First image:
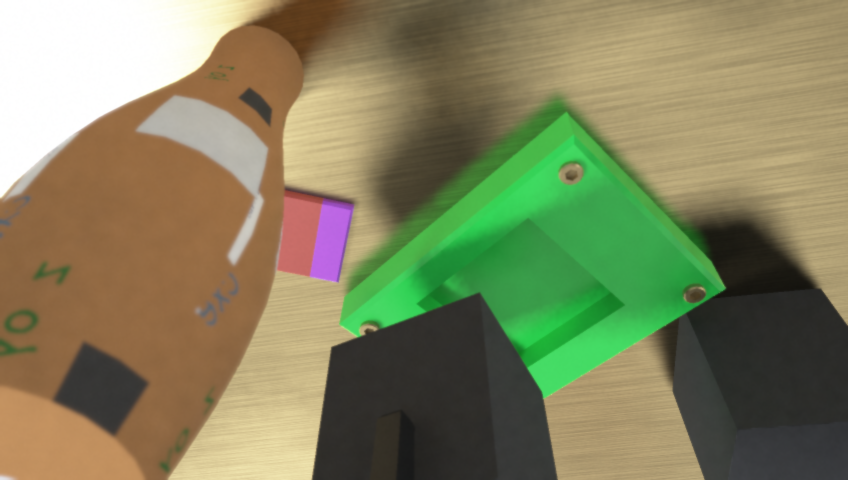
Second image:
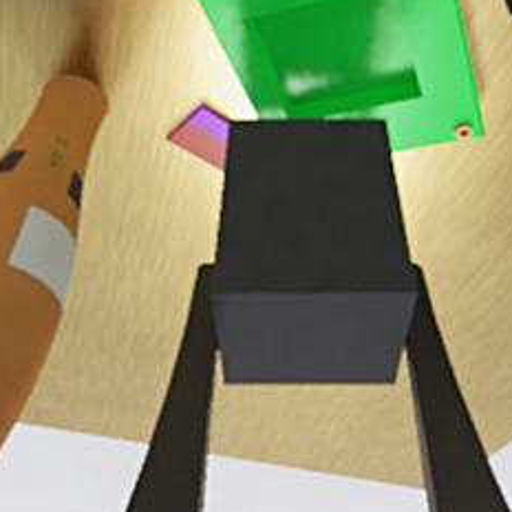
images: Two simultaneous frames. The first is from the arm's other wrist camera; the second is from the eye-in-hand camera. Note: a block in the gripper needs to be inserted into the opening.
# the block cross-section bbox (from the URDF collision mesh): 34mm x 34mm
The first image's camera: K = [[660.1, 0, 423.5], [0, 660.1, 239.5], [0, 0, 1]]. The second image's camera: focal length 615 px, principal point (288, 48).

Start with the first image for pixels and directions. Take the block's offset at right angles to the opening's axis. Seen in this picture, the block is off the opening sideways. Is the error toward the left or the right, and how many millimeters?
Toward the left, 18.9 mm

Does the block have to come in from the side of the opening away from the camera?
Yes

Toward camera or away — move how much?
0.8 mm toward the camera.

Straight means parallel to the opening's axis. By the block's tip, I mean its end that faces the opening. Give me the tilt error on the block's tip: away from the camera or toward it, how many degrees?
Toward the camera, 3°

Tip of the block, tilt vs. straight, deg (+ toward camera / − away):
3°

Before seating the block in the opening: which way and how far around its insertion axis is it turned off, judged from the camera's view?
clockwise 19°

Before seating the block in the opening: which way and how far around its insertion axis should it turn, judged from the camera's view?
counterclockwise 19°

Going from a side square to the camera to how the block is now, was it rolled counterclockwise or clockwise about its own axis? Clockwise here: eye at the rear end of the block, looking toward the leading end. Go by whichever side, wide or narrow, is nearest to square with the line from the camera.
counterclockwise
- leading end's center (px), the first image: (440, 369)
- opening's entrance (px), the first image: (520, 304)
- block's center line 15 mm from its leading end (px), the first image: (441, 428)
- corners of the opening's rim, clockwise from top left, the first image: (415, 303), (528, 217), (625, 305), (513, 376)
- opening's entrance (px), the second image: (336, 60)
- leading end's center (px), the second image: (306, 170)
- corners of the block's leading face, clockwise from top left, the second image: (228, 117), (386, 117), (373, 215), (237, 215)
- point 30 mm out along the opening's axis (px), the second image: (337, 156)
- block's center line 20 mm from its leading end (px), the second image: (308, 245)
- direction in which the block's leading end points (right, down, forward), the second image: [0.00, -0.62, 0.79]
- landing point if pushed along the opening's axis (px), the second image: (308, 113)
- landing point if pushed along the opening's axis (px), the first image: (440, 311)

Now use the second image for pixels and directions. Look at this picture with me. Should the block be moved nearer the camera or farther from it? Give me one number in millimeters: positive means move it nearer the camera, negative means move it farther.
+17.7 mm
